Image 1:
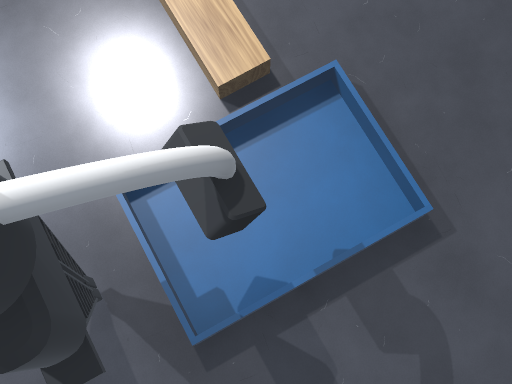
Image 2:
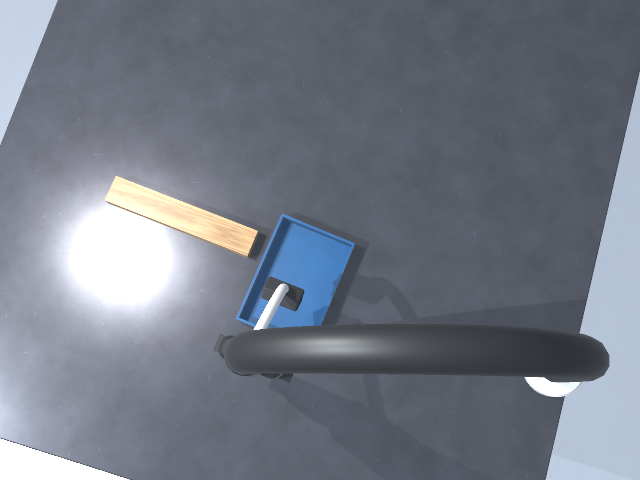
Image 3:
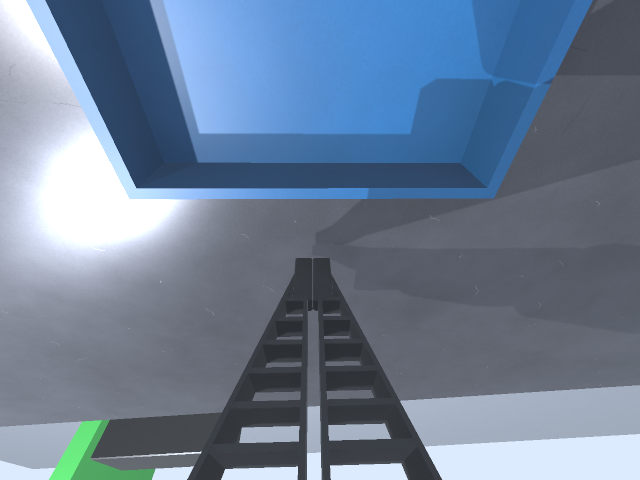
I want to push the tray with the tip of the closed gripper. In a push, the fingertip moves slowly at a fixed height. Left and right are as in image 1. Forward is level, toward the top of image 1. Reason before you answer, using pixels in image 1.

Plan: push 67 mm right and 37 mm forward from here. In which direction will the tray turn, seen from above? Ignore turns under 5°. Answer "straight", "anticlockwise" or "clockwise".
Center of mass: [268, 199]
Path: [92, 291] to [198, 233]
Looking along the push, its line passes 1 mm left of the center of mass.
That leaves almost no lever to turn it.
Answer: straight
